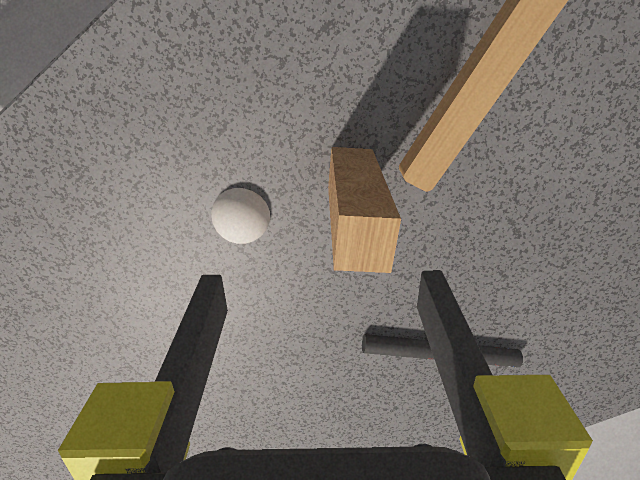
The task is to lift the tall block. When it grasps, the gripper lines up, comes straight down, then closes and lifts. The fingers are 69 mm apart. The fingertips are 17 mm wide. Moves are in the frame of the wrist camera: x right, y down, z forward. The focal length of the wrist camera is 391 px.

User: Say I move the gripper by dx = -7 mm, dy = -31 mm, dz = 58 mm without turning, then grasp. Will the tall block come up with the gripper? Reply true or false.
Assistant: false

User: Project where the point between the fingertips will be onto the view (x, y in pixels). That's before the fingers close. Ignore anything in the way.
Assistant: [307, 213]
